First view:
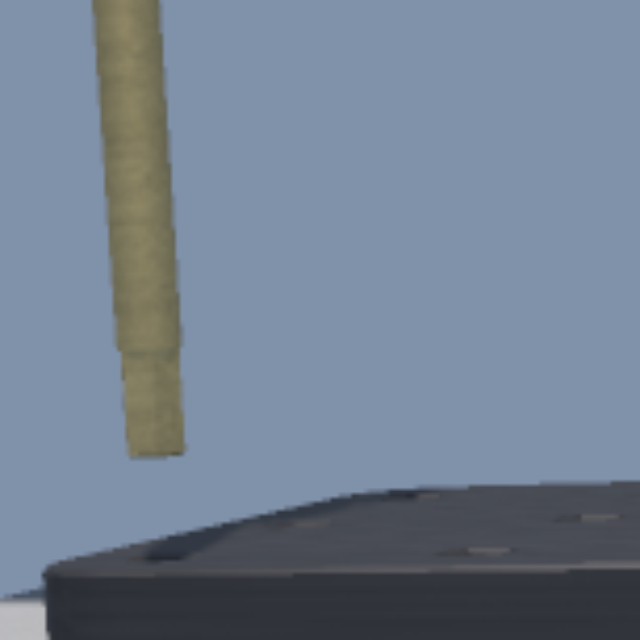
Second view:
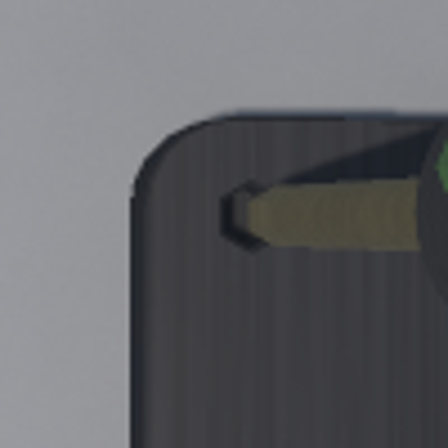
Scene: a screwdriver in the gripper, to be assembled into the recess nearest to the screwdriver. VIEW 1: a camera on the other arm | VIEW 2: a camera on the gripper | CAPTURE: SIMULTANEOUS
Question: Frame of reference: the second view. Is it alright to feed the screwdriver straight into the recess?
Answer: Yes. It's lined up and straight, so slide it straight in.
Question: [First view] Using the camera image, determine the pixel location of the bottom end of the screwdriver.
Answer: x=156, y=456
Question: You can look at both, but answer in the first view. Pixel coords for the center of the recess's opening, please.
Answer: x=163, y=557
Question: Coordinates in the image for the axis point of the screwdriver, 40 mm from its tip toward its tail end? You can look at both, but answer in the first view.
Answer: x=127, y=15
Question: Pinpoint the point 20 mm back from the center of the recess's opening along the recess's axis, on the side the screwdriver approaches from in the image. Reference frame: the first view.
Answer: x=149, y=343
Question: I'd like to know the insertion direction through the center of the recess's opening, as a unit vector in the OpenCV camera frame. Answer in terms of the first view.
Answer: [0.06, 0.98, 0.20]
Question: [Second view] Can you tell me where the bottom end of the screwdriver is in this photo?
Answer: x=273, y=216
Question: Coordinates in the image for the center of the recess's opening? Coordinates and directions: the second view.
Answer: x=252, y=216
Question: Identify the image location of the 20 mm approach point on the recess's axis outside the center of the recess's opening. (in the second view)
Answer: x=298, y=216
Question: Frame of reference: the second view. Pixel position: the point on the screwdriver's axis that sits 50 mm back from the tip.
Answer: x=418, y=214
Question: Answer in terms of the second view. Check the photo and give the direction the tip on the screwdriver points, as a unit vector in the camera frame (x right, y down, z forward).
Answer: [-0.28, 0.00, 0.96]
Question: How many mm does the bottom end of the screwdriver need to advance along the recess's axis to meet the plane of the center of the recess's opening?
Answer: 10 mm
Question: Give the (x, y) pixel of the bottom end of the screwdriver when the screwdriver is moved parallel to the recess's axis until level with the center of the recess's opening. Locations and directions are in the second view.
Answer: x=252, y=216
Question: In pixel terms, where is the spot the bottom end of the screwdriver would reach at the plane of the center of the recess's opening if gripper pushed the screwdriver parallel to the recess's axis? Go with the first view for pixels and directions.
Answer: x=163, y=557
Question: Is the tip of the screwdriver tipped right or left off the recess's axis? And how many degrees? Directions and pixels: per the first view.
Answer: 0°
